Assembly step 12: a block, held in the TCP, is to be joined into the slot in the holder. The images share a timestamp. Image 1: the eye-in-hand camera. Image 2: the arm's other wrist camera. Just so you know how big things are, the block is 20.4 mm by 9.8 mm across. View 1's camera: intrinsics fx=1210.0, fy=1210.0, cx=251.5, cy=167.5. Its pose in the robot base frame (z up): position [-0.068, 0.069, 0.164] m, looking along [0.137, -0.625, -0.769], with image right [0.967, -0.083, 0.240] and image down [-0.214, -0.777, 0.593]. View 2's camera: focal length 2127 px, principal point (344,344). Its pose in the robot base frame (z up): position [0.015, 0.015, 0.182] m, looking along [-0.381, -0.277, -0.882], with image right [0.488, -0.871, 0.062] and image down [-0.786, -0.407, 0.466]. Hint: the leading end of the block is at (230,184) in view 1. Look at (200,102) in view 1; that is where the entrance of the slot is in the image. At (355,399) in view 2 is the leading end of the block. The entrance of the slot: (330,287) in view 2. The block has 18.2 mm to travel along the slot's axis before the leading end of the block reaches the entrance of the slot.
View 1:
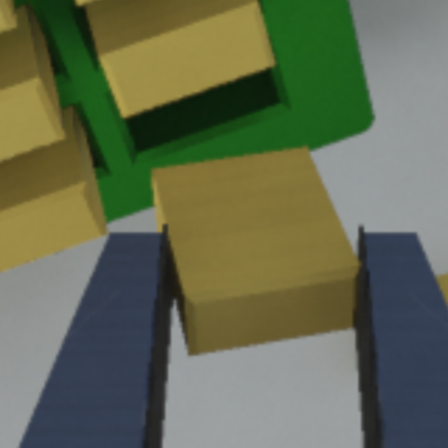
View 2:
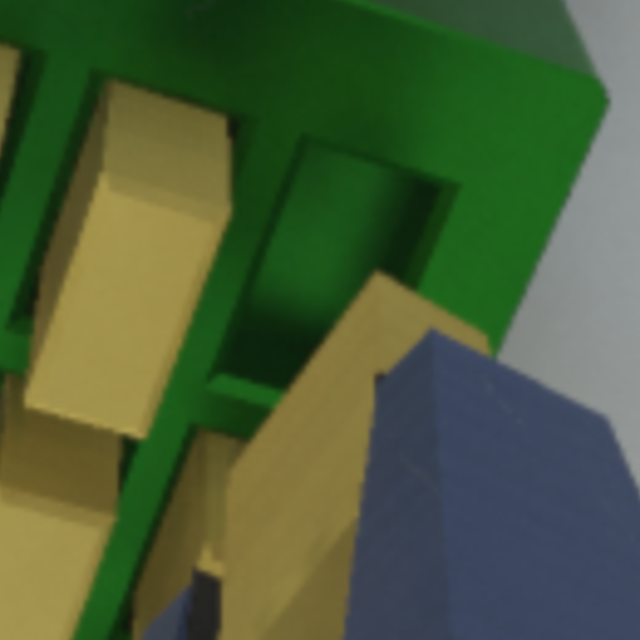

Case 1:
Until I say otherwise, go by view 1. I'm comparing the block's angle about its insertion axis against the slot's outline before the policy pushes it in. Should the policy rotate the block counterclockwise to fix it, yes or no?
Yes.

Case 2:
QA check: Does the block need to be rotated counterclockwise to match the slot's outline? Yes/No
Yes

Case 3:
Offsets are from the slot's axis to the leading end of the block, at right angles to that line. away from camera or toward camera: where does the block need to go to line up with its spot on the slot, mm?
toward camera, 1.0 mm

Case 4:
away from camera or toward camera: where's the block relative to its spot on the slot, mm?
away from camera, 1.0 mm

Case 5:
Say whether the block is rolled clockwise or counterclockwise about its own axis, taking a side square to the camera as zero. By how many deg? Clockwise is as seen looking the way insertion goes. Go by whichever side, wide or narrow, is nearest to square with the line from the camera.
13.3° clockwise

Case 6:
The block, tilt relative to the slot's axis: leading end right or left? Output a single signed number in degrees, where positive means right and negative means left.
1.0

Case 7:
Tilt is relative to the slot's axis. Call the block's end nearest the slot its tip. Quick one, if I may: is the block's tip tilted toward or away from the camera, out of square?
Away

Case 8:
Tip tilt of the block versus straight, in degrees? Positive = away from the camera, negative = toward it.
+2.2°
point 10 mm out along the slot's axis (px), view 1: (215,142)
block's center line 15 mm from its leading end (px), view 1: (254,255)
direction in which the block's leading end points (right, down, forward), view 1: [-0.21, -0.57, 0.79]
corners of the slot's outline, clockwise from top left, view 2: (309,149), (444,191), (349,417), (220,380)
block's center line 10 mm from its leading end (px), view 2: (358,468)
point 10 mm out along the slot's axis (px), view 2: (337,343)
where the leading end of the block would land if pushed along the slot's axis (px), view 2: (340,293)
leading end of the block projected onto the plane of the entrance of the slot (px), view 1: (201,108)

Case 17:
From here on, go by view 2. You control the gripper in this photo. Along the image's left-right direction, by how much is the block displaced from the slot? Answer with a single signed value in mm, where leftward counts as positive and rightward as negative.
-0.8 mm
